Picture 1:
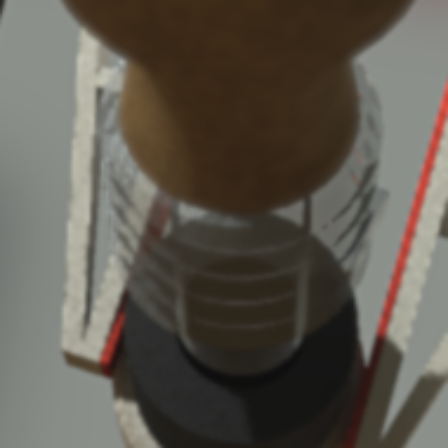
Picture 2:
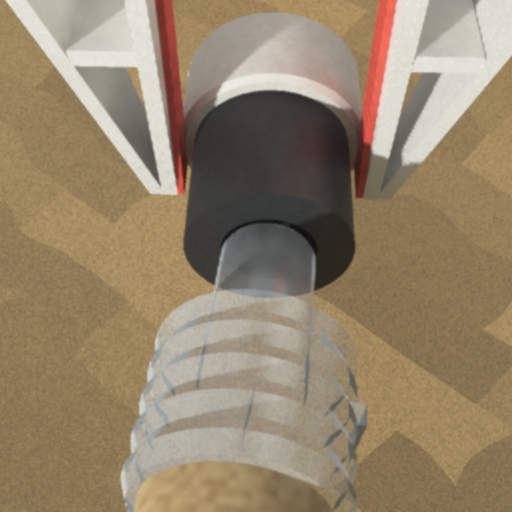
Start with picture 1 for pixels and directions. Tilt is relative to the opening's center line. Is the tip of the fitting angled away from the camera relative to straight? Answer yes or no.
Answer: no
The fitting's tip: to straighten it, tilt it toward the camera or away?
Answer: Away, by 11°.
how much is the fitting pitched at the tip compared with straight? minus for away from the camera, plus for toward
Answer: +11°
